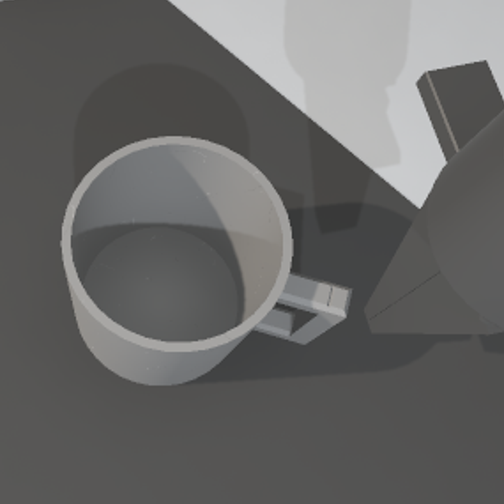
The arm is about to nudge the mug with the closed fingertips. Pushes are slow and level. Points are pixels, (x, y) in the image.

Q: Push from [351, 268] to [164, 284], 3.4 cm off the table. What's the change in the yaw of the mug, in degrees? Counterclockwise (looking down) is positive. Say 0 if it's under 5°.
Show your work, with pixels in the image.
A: In the image, it goes mostly left.
The center of mass is at [177, 284].
The push's line passes through the center of mass.
Pushing left, through the center of mass, slides it with almost no turn.
Answer: 0
